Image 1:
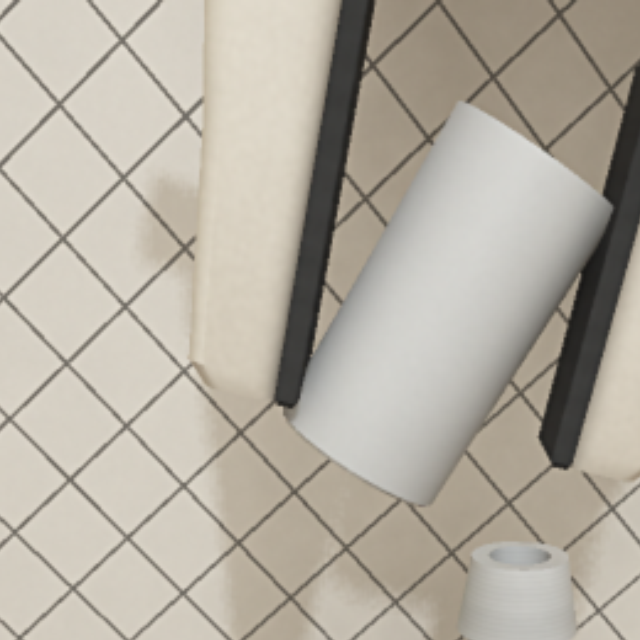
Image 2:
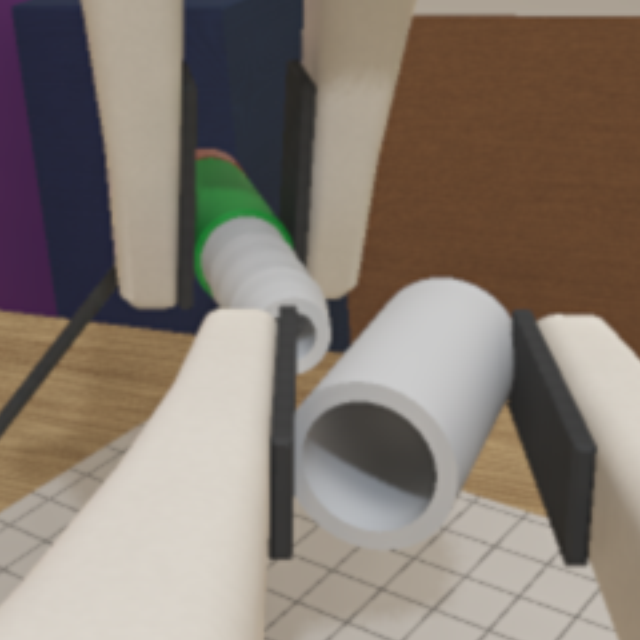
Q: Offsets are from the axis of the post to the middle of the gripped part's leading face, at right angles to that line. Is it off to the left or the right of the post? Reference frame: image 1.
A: left
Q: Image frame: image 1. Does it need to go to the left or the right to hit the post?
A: right
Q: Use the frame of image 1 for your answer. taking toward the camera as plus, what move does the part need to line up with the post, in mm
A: -1 mm
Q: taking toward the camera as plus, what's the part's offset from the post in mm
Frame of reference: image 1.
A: +1 mm
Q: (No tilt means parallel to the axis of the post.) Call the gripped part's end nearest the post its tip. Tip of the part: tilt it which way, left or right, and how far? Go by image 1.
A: 32° to the right
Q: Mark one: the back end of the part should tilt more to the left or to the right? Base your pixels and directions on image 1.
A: left
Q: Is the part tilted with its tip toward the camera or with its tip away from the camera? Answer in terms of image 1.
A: It's tilted 3° with its tip toward the camera.
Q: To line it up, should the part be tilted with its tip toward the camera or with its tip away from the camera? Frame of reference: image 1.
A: Tilt it 3° with its tip away from the camera.
